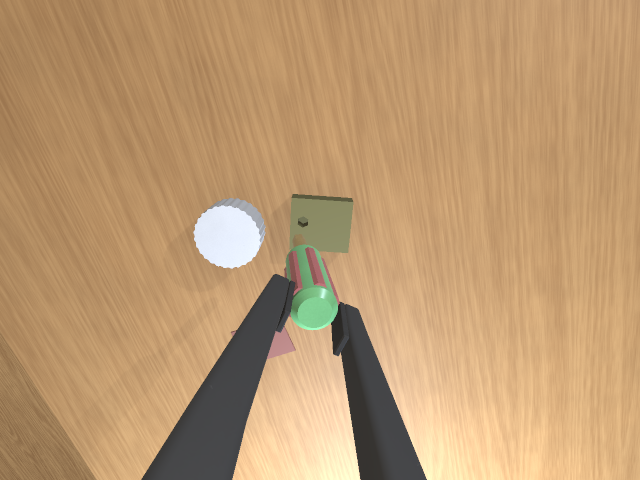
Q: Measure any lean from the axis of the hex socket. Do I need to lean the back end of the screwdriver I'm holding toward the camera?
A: No.
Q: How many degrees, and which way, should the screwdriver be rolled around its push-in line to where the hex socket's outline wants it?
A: 21° counterclockwise.
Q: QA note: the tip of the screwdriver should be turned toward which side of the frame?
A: Right
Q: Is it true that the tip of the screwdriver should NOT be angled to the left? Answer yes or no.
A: yes
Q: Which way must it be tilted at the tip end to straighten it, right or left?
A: right
